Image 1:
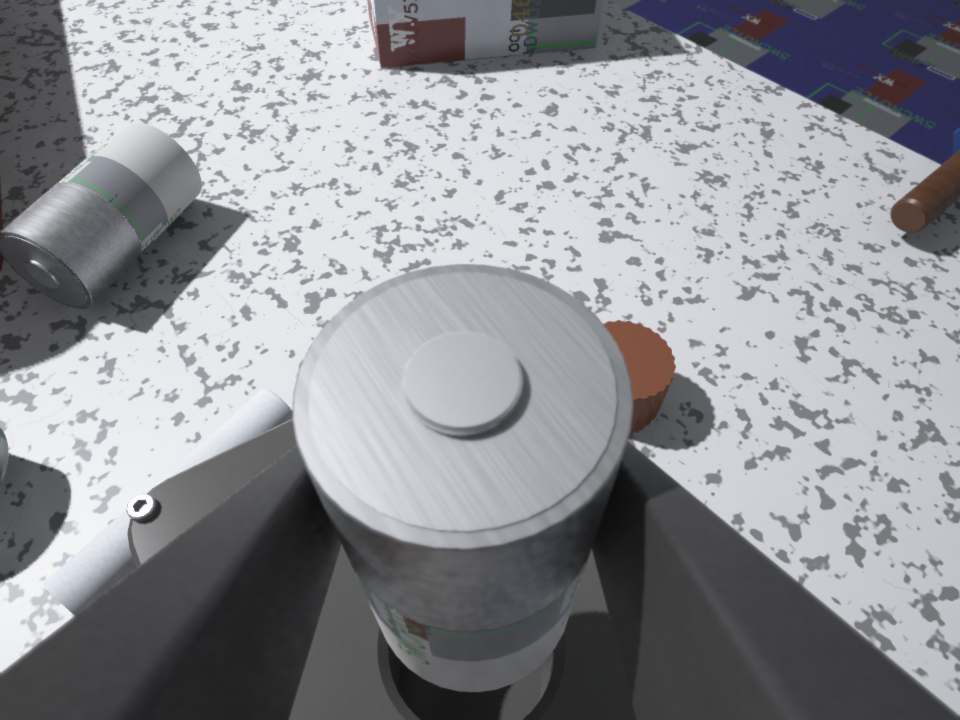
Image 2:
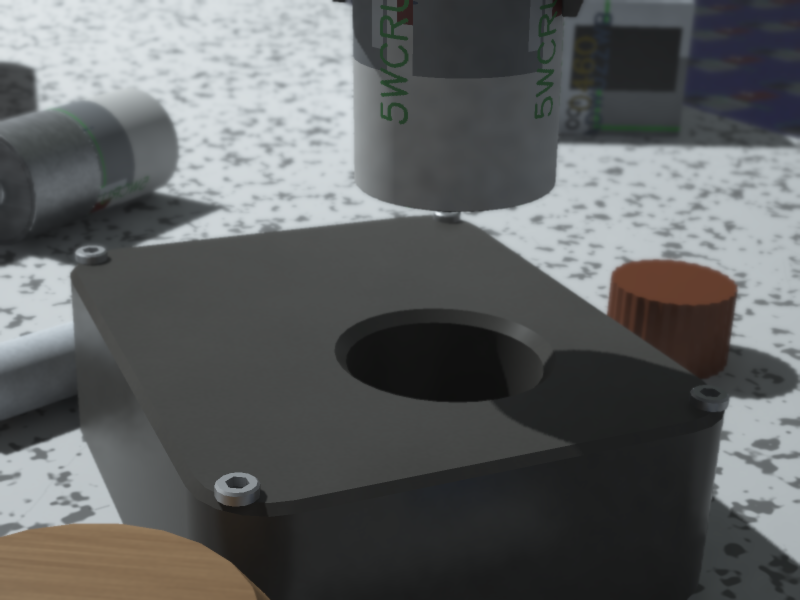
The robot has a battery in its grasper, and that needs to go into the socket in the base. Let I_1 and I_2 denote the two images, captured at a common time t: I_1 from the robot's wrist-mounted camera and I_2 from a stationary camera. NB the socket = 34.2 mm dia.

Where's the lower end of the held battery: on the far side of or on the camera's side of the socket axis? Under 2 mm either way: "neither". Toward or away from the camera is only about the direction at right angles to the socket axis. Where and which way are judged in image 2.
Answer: neither
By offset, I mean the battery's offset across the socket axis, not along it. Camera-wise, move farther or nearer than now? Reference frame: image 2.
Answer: Nearer
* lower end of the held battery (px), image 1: [473, 585]
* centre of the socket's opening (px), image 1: [471, 641]
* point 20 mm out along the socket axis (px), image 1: [473, 611]
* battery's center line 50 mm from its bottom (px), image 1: [465, 440]
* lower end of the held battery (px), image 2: [454, 180]
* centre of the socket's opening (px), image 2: [445, 351]
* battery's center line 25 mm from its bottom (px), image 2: [457, 27]
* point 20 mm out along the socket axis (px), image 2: [451, 242]
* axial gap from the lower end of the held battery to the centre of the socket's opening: 30.4 mm
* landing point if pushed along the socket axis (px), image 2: [445, 348]
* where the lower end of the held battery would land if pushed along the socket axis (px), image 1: [471, 635]
